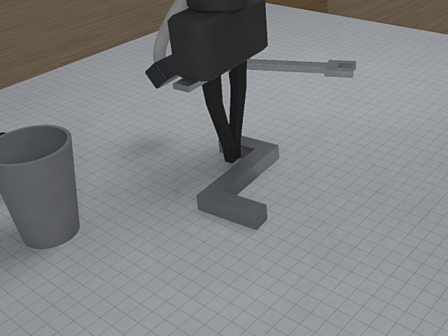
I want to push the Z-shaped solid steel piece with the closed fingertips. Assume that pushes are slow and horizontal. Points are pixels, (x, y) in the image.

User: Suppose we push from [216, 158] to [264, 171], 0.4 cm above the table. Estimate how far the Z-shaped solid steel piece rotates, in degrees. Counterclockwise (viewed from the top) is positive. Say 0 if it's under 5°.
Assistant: -20

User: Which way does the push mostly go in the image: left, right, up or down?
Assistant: right
